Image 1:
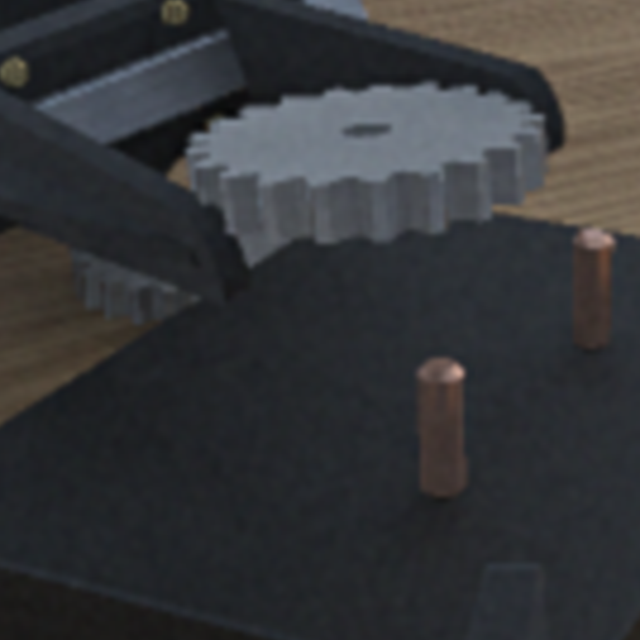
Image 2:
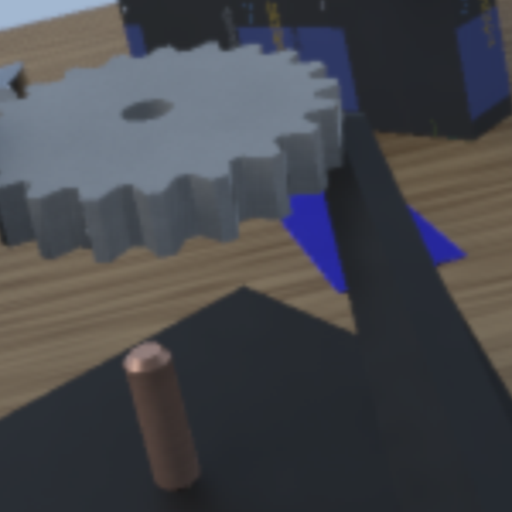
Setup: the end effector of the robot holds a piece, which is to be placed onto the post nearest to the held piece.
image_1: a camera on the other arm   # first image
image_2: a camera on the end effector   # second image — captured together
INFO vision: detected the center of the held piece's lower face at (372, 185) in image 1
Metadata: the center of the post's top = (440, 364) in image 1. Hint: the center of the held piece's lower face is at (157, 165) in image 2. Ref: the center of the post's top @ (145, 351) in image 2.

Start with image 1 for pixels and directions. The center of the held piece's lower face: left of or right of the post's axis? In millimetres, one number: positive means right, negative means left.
-9.1

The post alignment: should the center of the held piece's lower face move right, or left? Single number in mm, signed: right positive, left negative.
9.1

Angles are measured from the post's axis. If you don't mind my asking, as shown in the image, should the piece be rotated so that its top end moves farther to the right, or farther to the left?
Its top end should move 4° farther to the right.

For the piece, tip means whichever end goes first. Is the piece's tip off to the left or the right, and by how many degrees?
The right, 4°

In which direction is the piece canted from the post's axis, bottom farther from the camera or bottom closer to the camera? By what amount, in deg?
closer, 2 deg

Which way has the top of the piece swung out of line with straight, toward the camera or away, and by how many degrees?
Away from the camera, 2°
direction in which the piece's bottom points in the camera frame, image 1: [0.06, 0.90, 0.44]
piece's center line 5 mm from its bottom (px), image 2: (150, 131)
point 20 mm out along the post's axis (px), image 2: (113, 225)
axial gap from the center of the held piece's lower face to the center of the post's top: 28.7 mm
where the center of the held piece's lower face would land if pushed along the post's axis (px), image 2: (203, 353)
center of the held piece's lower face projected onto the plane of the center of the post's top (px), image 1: (379, 368)
